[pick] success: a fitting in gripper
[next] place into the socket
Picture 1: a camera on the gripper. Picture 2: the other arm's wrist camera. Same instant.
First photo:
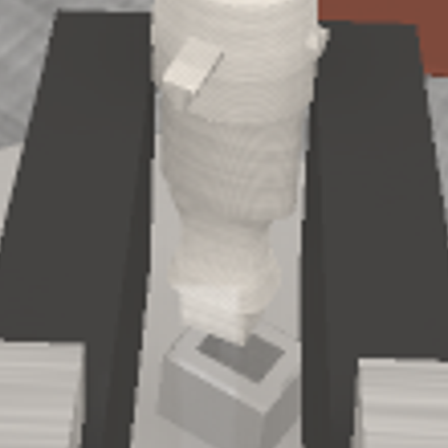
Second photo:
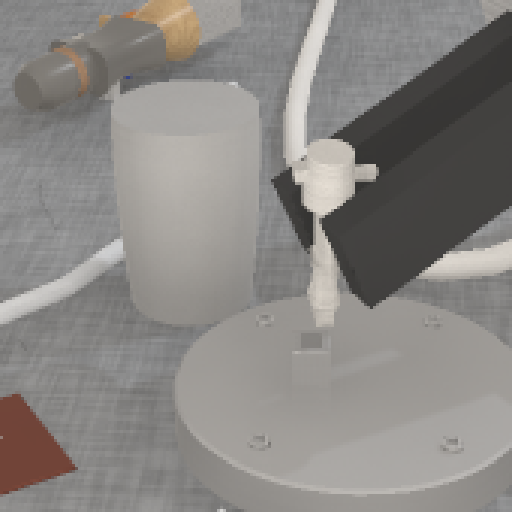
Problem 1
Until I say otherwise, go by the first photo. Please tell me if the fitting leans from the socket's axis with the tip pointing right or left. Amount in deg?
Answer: Right, 3°
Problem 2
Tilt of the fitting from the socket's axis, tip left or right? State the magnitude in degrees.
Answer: Right, 3°
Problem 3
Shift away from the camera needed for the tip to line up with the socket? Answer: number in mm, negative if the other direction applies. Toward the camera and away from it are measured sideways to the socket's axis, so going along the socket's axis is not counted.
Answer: 1.7
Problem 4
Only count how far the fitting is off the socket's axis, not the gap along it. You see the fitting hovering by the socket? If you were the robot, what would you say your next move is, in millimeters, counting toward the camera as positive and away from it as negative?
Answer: -1.7 mm
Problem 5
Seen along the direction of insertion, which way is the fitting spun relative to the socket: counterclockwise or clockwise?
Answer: It's spun counterclockwise.
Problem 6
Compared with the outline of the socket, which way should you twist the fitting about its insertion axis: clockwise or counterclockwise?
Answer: Twist it clockwise.
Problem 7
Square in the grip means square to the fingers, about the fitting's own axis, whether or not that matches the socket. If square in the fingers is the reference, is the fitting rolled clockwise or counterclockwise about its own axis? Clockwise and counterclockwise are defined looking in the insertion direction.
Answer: Clockwise
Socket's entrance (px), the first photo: (240, 350)
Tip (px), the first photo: (222, 318)
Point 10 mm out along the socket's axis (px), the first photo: (252, 271)
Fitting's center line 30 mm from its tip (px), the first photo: (234, 46)
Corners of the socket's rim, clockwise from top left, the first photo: (223, 316), (285, 351), (257, 384), (195, 349)
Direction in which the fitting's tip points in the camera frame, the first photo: [0.00, 0.66, 0.75]
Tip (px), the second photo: (323, 319)
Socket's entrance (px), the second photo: (311, 340)
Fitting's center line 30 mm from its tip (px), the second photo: (329, 189)
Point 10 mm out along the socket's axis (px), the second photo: (312, 299)
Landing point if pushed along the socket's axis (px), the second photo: (322, 343)
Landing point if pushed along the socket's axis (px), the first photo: (216, 363)
